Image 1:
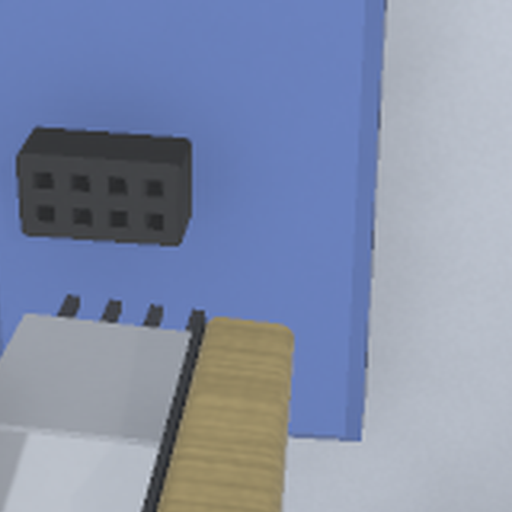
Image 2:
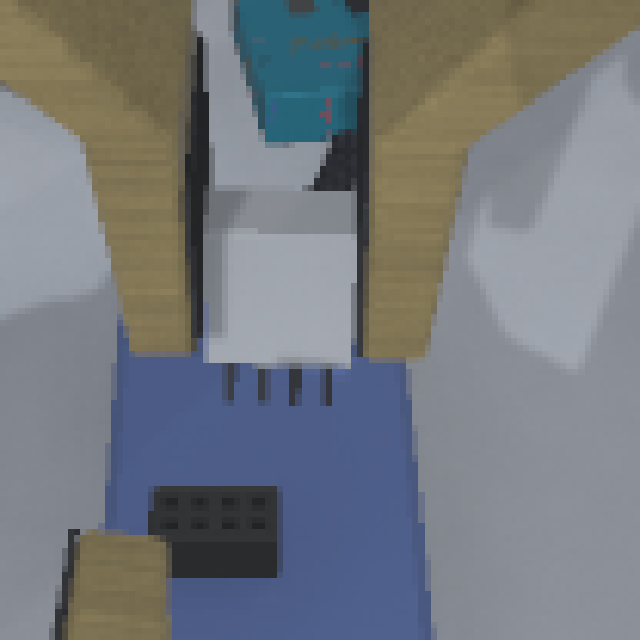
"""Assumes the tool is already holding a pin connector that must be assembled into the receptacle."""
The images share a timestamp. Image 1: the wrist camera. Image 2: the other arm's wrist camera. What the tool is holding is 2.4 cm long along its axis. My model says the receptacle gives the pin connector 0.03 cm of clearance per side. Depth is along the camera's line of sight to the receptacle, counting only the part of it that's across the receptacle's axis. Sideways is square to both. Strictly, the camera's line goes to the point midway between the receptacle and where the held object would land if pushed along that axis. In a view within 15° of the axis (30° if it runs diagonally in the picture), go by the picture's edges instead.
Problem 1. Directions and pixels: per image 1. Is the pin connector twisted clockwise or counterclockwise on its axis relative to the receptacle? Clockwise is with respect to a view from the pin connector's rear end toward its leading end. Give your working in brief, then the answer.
Across its leading end, its midline runs from [67, 318] to [203, 334]
Matched to the receptacle, that would run from [67, 321] to [203, 331]
So it's rolled about 3° clockwise
Answer: Clockwise
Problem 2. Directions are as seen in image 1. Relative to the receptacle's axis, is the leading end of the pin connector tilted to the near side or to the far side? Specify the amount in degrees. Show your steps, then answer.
If it were straight, the pin connector would be seen about 31° from end-on
It's seen about 30° from end-on
Its rear end leans 31 - 30 = 1° to the near side, so its leading end points to the far side
Answer: Far side, 1 degree
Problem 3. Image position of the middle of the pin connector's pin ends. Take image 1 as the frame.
[135, 326]
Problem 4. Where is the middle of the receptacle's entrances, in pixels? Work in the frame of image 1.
[99, 202]
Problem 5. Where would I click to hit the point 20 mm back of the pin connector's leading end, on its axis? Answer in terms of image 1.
[85, 450]
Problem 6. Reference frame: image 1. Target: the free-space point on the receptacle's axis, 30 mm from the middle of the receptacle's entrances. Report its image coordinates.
[22, 357]
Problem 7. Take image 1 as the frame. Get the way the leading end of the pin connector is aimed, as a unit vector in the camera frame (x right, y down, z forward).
[0.01, -0.51, 0.86]
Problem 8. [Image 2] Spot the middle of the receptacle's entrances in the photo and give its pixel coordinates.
[214, 512]
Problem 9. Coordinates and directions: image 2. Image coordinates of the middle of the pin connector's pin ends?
[279, 390]
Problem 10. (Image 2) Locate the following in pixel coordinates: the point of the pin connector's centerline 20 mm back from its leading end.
[280, 244]
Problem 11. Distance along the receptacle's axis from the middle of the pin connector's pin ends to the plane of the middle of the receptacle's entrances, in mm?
21.4 mm
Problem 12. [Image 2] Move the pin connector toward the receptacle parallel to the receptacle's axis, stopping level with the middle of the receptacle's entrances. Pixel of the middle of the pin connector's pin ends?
[276, 520]
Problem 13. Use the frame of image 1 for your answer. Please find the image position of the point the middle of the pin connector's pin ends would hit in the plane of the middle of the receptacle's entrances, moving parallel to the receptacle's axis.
[176, 220]
